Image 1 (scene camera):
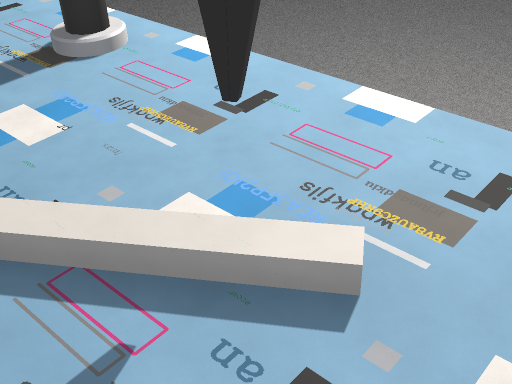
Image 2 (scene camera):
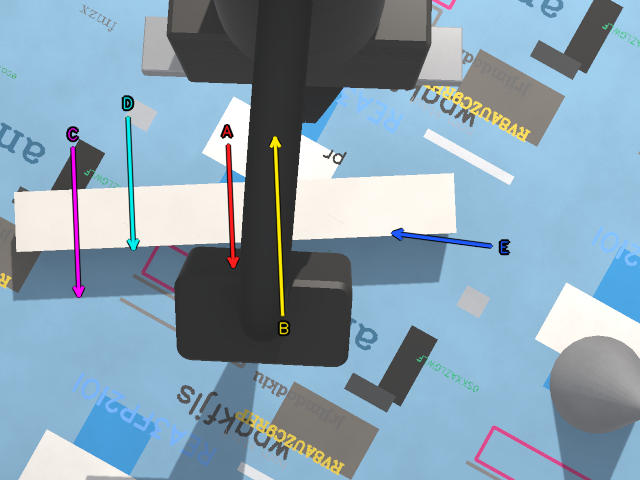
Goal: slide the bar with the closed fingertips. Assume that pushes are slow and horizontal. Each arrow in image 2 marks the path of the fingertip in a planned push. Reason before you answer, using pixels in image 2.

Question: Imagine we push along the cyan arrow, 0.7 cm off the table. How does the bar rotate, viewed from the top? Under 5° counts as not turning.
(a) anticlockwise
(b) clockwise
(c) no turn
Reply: Center of mass: (237, 213)
Path: (128, 117) to (133, 248)
Looking along the push, its line passes 6.7 cm right of the center of mass.
Pushing on the right turns it counterclockwise.
Answer: a
